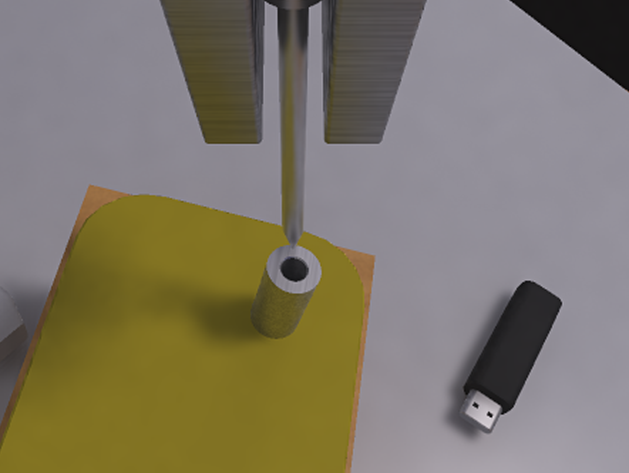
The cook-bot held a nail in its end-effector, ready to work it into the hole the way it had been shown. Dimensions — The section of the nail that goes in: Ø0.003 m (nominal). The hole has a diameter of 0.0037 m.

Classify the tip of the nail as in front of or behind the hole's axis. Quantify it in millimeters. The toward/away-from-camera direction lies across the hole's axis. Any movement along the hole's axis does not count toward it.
behind, 3.1 mm
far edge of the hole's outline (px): (298, 258)
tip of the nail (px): (293, 247)
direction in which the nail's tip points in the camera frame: [0.00, 0.51, 0.86]
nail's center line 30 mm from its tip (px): (293, 77)
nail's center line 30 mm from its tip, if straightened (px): (352, 96)
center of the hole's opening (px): (294, 268)
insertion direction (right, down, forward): [-0.21, 0.44, 0.87]
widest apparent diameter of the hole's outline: 27 px
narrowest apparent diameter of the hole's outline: 22 px
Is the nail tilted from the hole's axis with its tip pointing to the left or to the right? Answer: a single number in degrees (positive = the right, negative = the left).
+13
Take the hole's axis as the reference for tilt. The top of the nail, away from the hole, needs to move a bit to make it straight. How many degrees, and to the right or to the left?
13° to the right
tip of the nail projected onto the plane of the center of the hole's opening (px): (292, 248)
